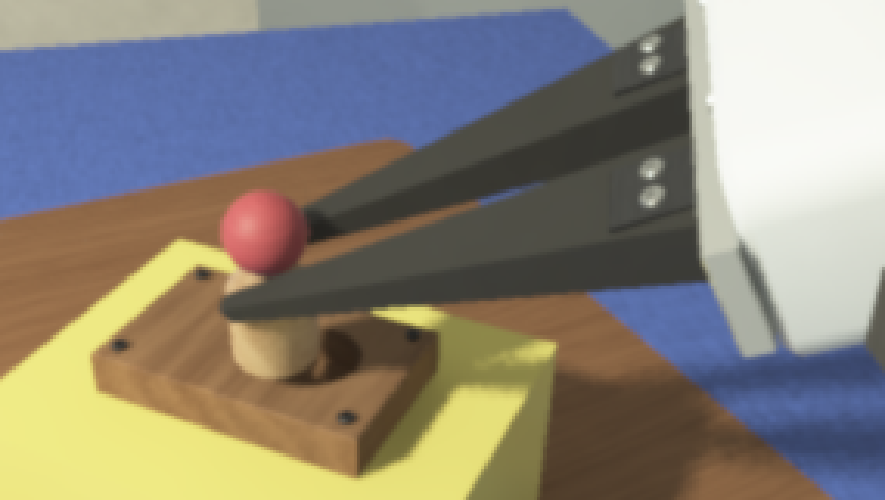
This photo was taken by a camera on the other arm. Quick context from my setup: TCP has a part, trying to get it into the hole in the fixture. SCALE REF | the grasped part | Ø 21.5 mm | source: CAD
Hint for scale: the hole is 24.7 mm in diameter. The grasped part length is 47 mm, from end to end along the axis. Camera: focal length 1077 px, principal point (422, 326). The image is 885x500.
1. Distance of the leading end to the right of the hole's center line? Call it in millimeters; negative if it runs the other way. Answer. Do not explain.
-9.4

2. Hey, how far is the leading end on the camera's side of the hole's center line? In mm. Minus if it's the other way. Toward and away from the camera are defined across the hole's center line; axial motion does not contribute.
6.3

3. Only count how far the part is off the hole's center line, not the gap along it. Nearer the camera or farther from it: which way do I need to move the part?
Farther from it.

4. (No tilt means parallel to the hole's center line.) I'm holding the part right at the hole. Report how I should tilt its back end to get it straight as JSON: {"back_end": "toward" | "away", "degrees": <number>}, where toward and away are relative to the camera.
{"back_end": "away", "degrees": 10}

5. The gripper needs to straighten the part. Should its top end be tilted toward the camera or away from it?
away

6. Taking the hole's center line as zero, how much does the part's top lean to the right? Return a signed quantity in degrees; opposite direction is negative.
-1
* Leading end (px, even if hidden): (276, 347)
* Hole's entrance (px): (314, 355)
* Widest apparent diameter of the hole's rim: 95 px
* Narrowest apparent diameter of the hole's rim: 57 px
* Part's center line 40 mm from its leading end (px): (264, 223)
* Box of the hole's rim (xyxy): [267, 327, 362, 385]
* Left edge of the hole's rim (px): (266, 358)
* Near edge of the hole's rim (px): (317, 385)
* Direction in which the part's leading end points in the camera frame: [-0.03, 0.70, 0.71]
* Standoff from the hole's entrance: 7.9 mm
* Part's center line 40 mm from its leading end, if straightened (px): (267, 205)
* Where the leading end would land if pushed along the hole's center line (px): (278, 372)
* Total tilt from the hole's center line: 10°
